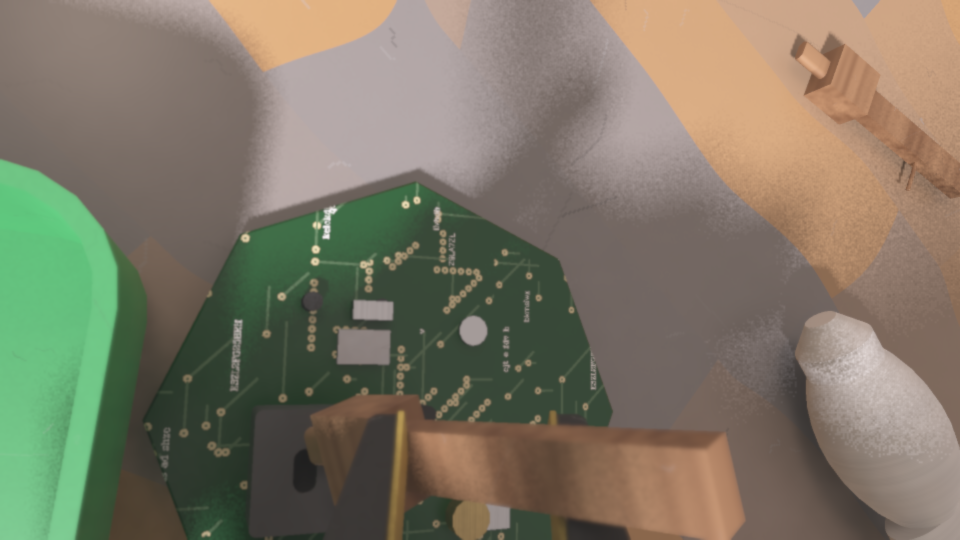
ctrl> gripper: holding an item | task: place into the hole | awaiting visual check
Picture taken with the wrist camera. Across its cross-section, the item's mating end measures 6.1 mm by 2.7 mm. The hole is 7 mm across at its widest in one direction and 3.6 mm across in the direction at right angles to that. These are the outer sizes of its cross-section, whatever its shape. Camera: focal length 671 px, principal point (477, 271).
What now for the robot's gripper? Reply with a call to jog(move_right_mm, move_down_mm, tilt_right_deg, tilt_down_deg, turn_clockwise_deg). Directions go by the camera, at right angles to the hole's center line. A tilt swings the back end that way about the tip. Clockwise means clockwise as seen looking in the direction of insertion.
jog(-0.7, 4.6, -23, 3, 19)
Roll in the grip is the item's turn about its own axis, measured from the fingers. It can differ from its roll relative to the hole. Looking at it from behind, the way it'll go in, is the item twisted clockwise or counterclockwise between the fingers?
counterclockwise
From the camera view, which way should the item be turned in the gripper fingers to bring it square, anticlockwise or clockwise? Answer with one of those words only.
clockwise
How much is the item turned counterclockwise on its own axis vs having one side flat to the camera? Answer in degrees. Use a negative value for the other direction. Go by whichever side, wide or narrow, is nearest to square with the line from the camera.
27.4
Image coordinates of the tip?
(313, 445)
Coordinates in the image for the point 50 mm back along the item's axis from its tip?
(561, 469)
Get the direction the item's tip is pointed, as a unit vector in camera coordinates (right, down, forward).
[-0.70, 0.13, 0.70]
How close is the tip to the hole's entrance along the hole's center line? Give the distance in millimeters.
Unclear when looking along the axis: probably 0 to 11 mm. A side view would settle it.
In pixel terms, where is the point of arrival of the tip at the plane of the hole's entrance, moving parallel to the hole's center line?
(310, 442)
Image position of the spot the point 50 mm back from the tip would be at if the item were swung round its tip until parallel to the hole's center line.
(397, 517)
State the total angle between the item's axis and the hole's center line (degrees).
22.8°
